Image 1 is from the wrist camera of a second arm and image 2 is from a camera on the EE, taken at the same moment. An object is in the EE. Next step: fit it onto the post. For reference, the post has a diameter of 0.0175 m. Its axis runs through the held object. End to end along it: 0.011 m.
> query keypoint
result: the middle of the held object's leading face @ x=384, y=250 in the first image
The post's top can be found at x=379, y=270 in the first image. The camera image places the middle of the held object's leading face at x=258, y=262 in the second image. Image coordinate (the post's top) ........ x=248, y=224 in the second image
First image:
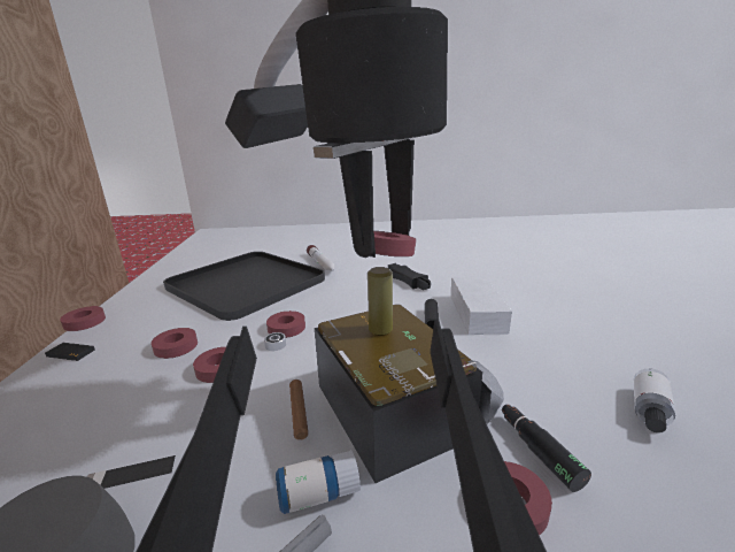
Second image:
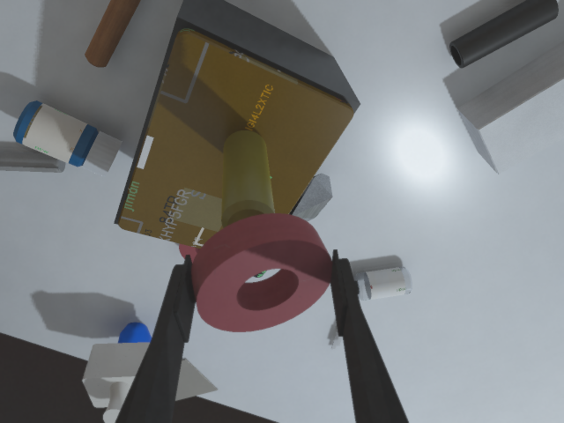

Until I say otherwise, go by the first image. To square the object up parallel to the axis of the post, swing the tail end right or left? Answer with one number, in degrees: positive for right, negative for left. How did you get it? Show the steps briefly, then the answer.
Leading end at x=384, y=250
10 mm back along its center line: x=386, y=235
If it were straight, that would be at x=384, y=236
The difference has a component of 2.1 px right
At about 1.52 px/mm, that's 2.1 / 1.52 = 1.4 mm
Its tail end leans asin(1.4 / 10) = 8° that way, so its leading end points left
So: -8
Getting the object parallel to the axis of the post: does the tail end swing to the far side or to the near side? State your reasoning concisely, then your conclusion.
If it were straight, the object would be seen about 72° from end-on
It's seen about 81° from end-on
Its tail end leans 81 - 72 = 9° to the far side, so its leading end points to the near side
So: Near side
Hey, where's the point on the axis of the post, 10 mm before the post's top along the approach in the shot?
x=379, y=256
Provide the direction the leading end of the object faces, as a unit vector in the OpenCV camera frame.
[-0.12, 0.97, 0.23]
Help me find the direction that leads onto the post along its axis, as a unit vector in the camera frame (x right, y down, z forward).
[0.02, 0.93, 0.38]
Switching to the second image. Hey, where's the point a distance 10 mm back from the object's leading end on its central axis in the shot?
x=267, y=289
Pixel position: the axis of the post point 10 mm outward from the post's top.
x=249, y=247
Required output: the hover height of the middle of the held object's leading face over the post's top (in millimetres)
13.8
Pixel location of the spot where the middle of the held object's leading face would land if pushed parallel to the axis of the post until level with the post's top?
x=256, y=230
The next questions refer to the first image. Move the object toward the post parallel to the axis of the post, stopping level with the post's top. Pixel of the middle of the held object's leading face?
x=384, y=269
